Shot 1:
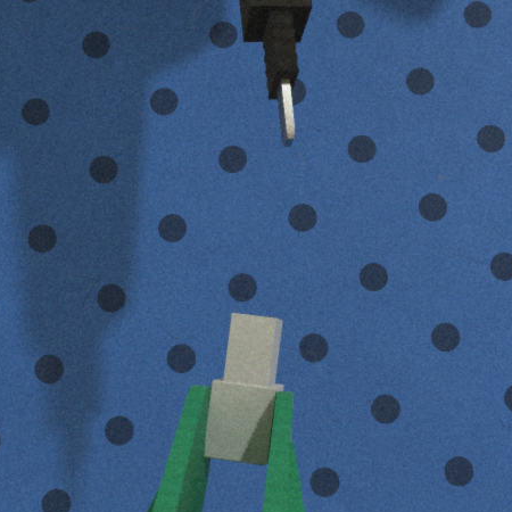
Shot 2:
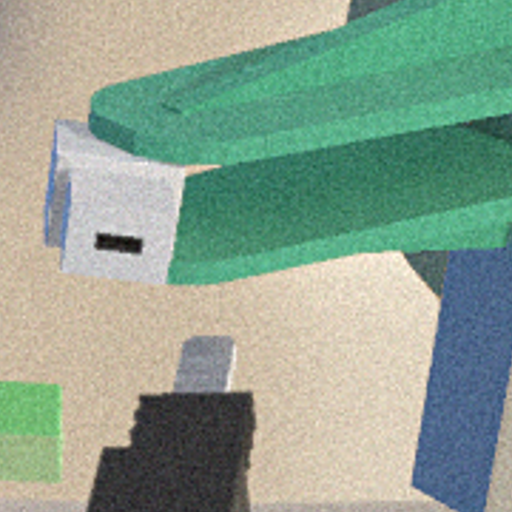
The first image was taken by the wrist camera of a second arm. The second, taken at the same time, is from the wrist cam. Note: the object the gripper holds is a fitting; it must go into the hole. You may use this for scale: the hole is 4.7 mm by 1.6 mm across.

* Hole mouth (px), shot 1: [258, 316]
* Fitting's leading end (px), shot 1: [289, 142]
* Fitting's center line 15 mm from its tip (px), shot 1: [280, 60]
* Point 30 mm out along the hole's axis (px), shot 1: [279, 145]
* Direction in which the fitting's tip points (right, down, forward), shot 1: [0.10, 0.97, -0.22]
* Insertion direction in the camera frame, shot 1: [-0.12, 0.99, -0.04]
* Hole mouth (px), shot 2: [119, 243]
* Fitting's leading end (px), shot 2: [211, 340]
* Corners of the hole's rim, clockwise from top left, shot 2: [96, 233], [143, 238], [141, 254], [94, 248]
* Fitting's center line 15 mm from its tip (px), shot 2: [190, 445]
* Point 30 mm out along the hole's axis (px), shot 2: [132, 360]
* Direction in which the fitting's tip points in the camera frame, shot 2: [0.10, -0.57, 0.81]
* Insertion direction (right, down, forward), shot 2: [-0.09, -0.39, 0.92]
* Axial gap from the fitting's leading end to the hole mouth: 29.0 mm
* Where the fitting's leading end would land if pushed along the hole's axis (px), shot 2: [187, 230]
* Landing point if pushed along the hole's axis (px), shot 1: [267, 316]
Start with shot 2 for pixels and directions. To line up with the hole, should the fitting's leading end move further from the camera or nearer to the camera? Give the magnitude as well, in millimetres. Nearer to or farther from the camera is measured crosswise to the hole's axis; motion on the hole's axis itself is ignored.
0.3 mm further
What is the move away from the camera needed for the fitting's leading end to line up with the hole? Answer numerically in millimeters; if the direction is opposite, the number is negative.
+0.3
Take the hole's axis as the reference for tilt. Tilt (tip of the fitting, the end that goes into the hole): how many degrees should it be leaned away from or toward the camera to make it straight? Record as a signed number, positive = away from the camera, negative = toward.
10°
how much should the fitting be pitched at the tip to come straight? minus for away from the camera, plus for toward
-10°
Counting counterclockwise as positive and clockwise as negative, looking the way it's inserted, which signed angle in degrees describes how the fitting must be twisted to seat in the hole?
-15°
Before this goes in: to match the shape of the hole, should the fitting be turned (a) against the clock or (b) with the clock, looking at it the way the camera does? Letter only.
b
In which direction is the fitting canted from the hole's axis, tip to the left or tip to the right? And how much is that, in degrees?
12 degrees right
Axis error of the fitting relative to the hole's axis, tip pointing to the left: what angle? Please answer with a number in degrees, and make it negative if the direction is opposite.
-12
